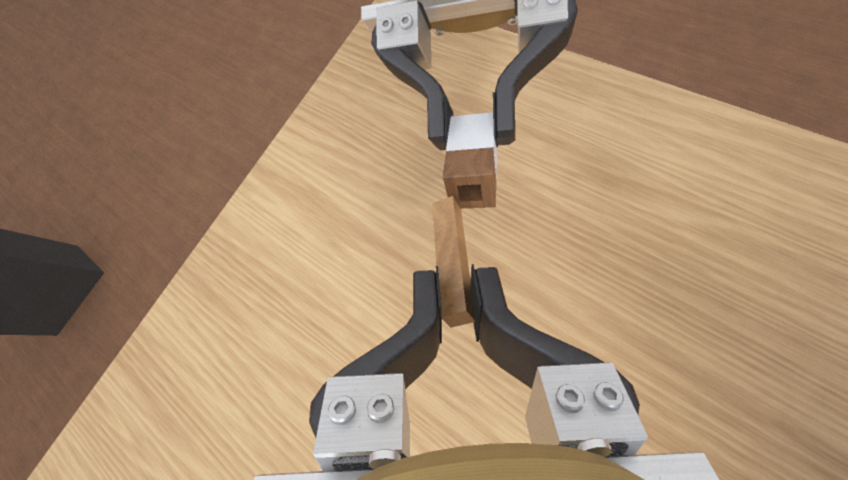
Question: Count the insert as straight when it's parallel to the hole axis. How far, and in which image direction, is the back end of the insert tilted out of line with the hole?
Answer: 9° to the right
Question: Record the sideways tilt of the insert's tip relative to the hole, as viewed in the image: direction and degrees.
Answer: Left, 9°
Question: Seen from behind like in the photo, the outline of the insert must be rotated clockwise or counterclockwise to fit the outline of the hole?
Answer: clockwise
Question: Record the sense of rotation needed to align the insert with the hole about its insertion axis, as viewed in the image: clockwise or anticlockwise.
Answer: clockwise
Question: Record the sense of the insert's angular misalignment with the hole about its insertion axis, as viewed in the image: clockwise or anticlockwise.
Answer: anticlockwise
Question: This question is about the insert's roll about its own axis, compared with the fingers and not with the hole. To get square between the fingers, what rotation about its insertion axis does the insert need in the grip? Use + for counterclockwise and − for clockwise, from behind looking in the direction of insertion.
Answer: -24°
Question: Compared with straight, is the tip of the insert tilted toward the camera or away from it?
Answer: The tip is tilted 2° away from the camera.
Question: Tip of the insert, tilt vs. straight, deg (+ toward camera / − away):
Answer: -2°
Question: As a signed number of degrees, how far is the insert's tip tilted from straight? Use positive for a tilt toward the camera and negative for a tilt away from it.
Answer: -2°
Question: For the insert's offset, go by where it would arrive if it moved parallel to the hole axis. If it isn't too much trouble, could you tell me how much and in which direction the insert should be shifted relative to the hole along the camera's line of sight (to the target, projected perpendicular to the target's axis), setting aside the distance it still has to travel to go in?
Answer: 6.3 mm toward the camera
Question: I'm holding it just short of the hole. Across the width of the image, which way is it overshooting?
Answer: To the left.
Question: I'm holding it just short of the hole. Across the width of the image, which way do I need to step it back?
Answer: To the right.
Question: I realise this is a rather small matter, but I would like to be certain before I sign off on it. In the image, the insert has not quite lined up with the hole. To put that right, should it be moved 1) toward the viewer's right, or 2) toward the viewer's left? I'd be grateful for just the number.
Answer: 1
